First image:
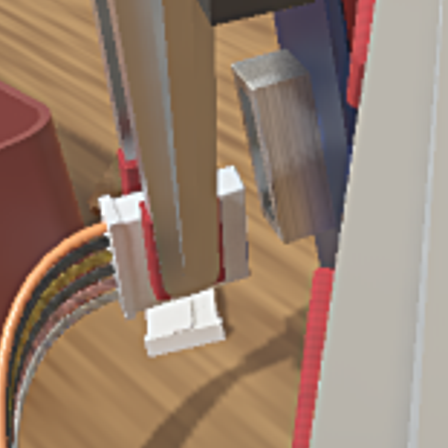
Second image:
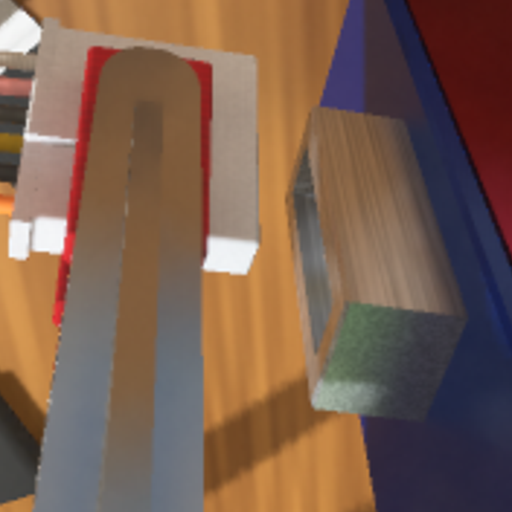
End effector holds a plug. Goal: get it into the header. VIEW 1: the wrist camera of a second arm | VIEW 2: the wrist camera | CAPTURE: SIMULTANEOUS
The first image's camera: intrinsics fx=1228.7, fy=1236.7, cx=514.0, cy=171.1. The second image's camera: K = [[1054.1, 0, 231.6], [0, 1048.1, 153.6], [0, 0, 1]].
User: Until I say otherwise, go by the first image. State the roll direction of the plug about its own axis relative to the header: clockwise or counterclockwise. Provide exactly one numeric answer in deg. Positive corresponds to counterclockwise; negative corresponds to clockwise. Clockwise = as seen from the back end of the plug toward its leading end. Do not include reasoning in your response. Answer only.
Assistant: -19
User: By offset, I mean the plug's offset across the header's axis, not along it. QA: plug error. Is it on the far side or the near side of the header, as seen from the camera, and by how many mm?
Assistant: Far side, 7.3 mm
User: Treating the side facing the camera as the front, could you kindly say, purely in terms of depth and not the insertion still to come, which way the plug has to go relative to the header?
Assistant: Toward the front
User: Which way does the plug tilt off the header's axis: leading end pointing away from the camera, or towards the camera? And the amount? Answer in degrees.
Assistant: away, 1 degree
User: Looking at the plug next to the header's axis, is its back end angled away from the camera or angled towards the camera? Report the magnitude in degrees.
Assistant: towards, 1 degree
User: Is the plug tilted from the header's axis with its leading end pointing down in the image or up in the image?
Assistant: down
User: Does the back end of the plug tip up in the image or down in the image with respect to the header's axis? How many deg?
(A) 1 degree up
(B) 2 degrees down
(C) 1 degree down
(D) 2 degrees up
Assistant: D
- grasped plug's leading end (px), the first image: x=242, y=222
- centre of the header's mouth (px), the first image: x=257, y=155
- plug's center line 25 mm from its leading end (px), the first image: x=119, y=259
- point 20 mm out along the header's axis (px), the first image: x=159, y=186
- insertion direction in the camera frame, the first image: [0.87, -0.30, 0.38]
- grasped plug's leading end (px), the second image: x=252, y=159
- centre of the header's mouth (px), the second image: x=310, y=241
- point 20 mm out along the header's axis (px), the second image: x=125, y=214
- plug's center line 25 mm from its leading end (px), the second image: x=38, y=132
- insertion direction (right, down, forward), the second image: [0.98, 0.15, 0.13]
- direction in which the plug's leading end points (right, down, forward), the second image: [0.98, 0.13, 0.16]
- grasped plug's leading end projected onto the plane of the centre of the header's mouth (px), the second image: x=300, y=167
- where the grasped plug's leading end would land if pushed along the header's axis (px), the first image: x=269, y=213
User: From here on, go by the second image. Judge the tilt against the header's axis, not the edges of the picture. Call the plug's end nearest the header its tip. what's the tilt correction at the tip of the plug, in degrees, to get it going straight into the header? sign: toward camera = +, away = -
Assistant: +2°
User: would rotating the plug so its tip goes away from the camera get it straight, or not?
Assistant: no
